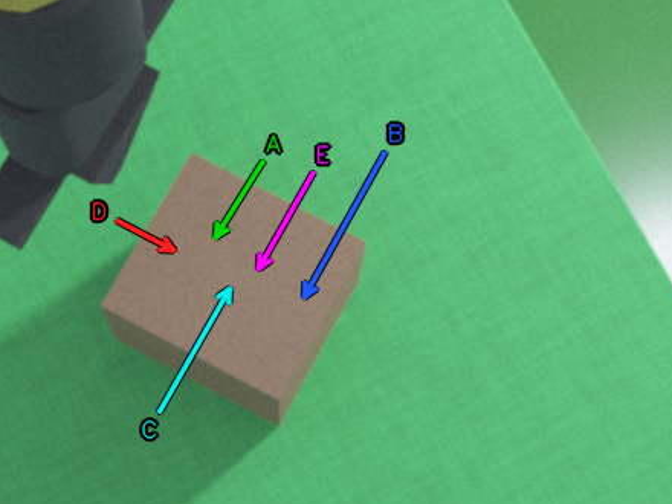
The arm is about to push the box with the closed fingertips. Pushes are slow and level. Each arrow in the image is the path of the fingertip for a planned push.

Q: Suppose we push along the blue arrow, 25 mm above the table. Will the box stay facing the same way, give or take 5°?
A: No
